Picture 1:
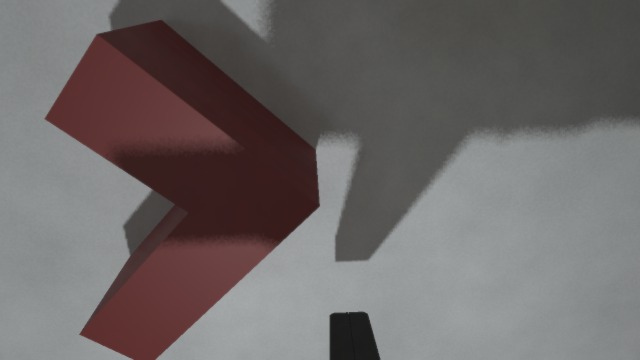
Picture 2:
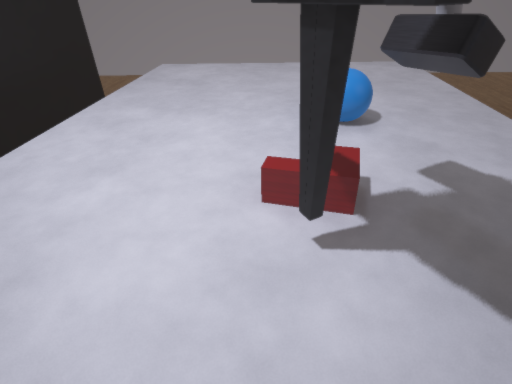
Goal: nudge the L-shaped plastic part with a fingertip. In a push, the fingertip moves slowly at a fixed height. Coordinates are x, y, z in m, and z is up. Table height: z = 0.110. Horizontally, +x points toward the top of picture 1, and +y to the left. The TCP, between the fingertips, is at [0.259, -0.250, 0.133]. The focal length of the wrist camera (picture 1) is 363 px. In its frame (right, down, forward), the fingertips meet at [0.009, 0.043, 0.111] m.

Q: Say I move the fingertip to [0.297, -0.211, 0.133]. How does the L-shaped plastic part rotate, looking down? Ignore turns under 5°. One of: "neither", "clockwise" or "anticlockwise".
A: neither

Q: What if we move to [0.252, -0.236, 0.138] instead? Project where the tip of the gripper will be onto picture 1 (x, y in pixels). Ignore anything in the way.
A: [302, 352]
